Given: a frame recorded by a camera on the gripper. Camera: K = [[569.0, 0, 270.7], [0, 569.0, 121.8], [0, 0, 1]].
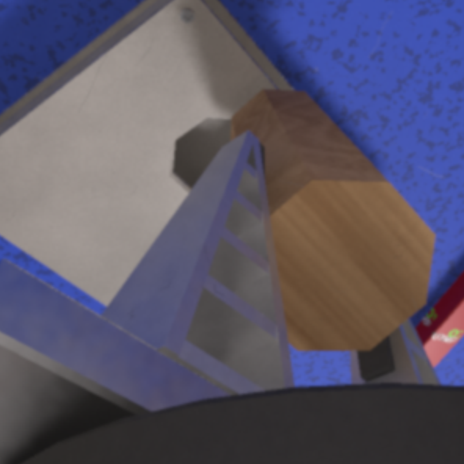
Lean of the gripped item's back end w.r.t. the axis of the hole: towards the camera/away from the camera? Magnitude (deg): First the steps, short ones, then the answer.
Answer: If it were straight, the gripped item would be seen about 35° from end-on
It's seen about 16° from end-on
Its back end leans 35 - 16 = 19° towards the camera, so its tip points away from the camera
So: 19° towards
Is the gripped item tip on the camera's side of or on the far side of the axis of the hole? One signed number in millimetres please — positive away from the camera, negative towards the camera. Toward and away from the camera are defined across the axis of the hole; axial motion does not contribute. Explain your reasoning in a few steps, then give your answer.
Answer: Tip at (280, 138), hole at (222, 161)
Gap along the axis ≈ 9.6 mm
Pushed straight in, it lands at (275, 121)
Its miss has a component of 29.8 px towards the camera
Scale that way ≈ 2.6 px/mm
Offset = 29.8 / 2.6 = 11.5 mm
So: -11.5
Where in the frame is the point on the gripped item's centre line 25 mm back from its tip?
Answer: (292, 163)
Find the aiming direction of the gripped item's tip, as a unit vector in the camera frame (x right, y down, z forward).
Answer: [-0.11, -0.23, 0.97]
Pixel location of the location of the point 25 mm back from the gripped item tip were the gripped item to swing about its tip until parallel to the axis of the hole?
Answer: (293, 191)
